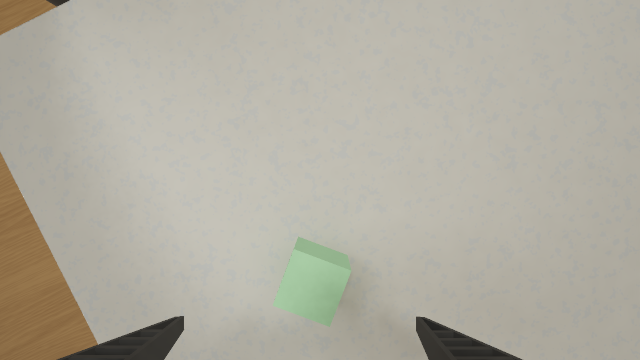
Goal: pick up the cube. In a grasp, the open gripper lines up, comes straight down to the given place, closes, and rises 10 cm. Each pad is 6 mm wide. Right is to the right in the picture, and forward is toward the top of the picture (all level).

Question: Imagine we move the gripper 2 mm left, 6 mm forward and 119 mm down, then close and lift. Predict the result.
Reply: It slips out as the fingers close.

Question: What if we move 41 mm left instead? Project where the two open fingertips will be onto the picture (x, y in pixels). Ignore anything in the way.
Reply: (82, 322) and (312, 322)

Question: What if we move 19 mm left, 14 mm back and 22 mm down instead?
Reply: (162, 331) and (362, 332)
